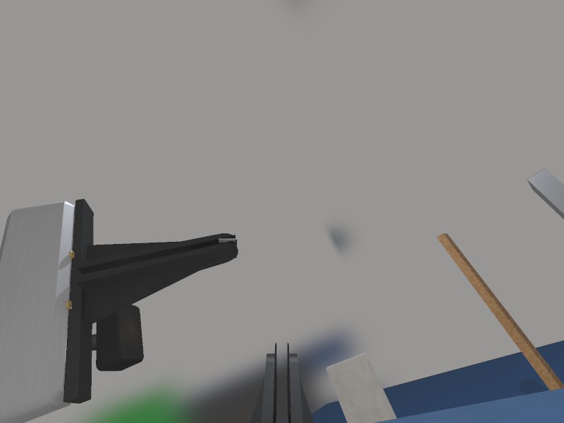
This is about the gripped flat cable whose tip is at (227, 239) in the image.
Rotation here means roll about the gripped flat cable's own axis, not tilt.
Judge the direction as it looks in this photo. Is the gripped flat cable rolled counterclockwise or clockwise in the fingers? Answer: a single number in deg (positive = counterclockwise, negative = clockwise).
-17
